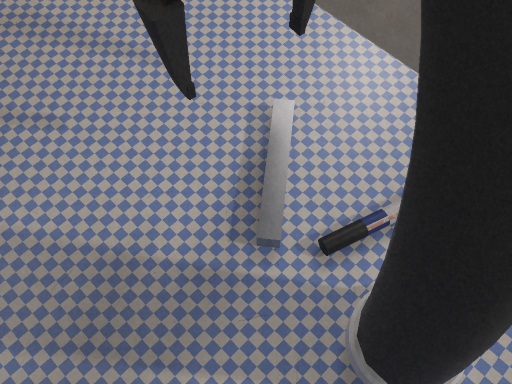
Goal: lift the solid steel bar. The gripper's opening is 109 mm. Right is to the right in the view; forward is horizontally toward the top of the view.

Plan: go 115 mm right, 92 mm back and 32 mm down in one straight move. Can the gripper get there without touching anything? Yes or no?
Yes
